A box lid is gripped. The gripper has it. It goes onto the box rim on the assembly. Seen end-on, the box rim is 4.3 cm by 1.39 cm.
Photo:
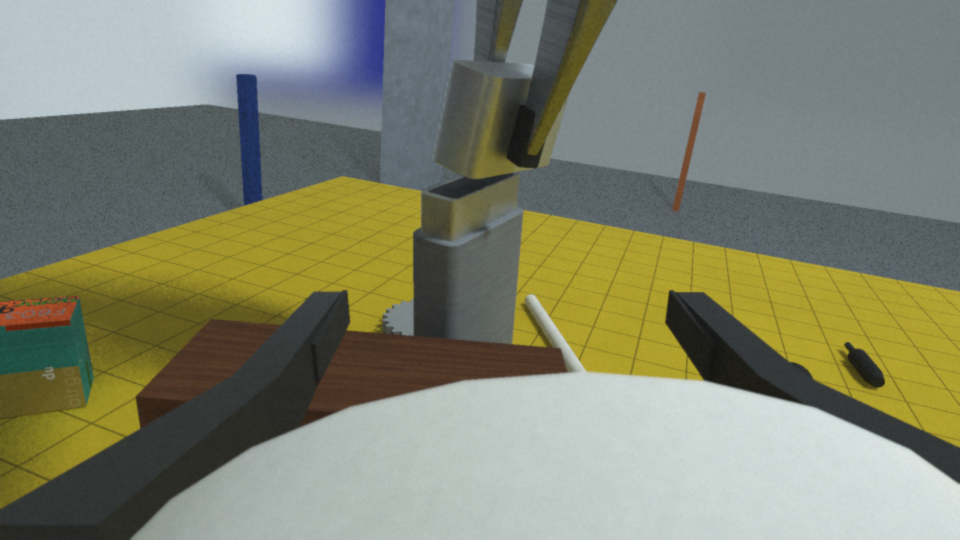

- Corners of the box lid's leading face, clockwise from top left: (426, 158), (512, 147), (553, 165), (471, 180)
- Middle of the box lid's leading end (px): (494, 162)
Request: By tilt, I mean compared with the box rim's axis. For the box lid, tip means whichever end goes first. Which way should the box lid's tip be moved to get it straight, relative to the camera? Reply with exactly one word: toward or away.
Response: toward
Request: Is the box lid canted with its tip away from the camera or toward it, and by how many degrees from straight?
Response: Tip away from the camera, 2°
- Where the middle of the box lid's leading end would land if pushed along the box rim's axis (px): (493, 181)
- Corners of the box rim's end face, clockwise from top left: (418, 192), (490, 166), (521, 173), (453, 201)
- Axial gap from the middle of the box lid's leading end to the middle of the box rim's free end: 6.8 mm
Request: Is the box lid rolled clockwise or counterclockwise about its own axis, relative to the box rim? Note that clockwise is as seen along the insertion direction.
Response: Clockwise
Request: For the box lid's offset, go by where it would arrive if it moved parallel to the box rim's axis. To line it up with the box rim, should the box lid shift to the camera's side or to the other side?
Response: the camera's side
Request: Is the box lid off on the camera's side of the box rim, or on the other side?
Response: the other side
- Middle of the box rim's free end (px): (473, 182)
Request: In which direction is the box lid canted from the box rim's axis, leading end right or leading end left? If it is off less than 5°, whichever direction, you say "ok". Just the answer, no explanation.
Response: Left
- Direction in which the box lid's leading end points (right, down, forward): [-0.23, 0.86, 0.46]
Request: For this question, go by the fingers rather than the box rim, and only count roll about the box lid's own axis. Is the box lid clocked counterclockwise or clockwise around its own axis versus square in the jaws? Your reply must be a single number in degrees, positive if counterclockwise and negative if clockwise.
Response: 23
